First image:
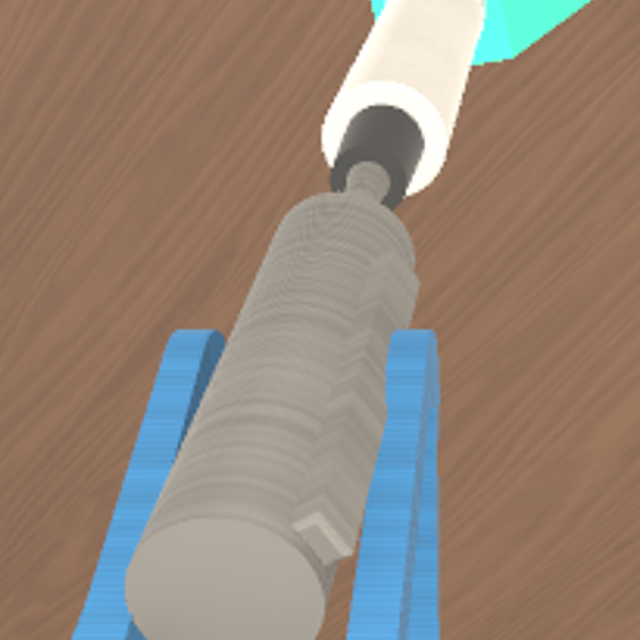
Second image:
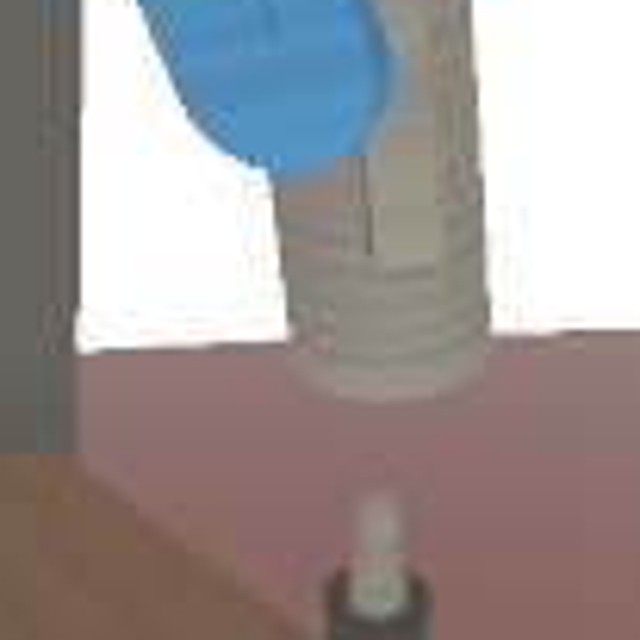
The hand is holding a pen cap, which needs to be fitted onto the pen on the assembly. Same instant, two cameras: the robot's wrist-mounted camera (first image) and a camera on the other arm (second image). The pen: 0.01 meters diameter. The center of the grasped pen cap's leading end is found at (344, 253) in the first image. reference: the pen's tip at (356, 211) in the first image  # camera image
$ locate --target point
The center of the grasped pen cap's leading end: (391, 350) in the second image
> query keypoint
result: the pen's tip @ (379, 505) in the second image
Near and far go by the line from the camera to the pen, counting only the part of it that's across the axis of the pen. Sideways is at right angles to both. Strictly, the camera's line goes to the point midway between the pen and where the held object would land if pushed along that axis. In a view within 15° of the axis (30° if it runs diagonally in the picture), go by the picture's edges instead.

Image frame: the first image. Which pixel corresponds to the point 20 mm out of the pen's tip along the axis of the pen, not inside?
(328, 283)

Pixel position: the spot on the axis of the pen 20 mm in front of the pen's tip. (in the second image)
(381, 281)

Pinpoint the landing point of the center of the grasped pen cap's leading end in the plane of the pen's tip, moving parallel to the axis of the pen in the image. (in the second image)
(388, 515)

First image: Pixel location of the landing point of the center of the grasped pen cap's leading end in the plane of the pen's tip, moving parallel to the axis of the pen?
(364, 202)

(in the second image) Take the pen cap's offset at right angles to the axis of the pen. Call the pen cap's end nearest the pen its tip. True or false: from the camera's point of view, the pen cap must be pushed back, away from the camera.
True

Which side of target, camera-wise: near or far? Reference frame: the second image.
Near.

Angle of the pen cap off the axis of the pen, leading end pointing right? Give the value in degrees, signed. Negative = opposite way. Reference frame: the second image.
+5

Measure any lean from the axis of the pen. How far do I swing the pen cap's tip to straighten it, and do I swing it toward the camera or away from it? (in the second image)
3°, away from the camera

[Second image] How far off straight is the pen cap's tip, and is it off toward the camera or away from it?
3°, toward the camera
